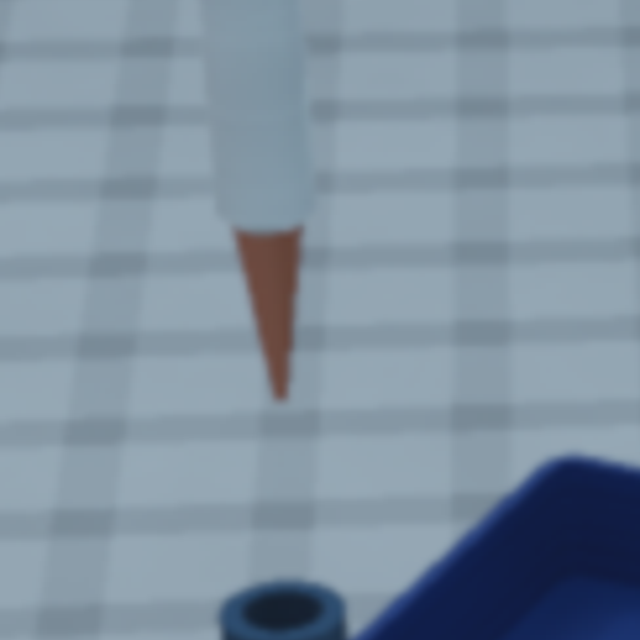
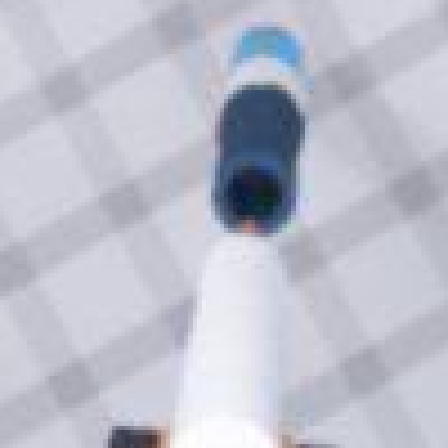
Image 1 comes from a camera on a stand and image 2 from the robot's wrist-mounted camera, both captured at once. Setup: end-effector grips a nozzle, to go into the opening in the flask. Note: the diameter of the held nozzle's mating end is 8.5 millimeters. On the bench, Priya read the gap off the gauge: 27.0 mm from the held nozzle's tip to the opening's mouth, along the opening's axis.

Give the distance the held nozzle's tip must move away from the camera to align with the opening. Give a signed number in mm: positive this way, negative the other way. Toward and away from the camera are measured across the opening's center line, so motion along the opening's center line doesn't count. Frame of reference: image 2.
3.0
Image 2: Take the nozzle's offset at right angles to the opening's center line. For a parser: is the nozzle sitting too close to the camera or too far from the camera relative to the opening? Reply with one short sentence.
It is too close to the camera.
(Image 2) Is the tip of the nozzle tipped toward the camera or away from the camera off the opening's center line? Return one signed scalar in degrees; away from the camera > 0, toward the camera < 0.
0
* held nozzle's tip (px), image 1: (280, 398)
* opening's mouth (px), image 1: (282, 610)
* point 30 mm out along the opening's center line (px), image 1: (265, 386)
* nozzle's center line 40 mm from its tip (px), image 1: (256, 84)
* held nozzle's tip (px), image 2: (249, 224)
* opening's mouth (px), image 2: (254, 195)
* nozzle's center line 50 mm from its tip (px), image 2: (237, 349)
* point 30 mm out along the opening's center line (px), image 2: (248, 250)
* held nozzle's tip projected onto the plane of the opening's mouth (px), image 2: (254, 177)
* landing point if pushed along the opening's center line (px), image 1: (296, 599)
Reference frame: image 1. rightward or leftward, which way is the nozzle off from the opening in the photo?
rightward
